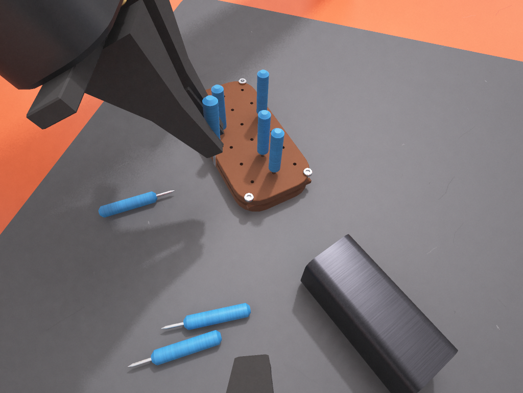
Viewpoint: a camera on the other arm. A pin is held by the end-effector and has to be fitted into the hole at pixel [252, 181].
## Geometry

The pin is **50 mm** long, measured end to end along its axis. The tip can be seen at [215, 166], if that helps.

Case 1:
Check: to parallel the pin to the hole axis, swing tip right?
yes
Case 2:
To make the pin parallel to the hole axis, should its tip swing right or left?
right
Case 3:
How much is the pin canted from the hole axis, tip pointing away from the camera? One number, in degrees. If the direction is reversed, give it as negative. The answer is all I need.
-5.5
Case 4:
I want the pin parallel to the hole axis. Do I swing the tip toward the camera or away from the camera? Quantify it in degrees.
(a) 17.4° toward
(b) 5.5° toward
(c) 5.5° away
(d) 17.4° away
c
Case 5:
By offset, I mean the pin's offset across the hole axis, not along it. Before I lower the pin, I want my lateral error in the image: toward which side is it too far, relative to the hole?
The left.
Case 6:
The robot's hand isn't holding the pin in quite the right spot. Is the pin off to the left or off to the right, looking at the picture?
It's off to the left.
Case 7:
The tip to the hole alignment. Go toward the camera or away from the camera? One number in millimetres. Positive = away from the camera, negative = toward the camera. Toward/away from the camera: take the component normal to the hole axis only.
1.9
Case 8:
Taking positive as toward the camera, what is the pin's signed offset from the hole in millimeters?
+1.9 mm
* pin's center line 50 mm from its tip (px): [209, 97]
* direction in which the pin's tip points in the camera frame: [-0.05, 0.61, 0.79]
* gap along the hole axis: 21.7 mm
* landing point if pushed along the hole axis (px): [218, 186]
